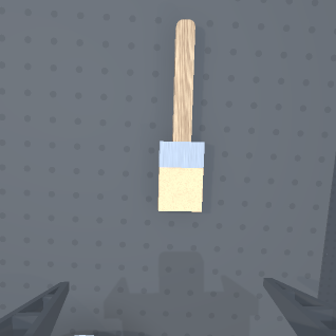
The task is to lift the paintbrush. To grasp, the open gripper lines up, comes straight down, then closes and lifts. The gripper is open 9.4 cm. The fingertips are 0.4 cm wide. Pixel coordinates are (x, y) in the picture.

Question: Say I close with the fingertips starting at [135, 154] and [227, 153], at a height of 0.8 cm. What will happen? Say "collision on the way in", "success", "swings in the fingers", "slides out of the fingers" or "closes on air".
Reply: success
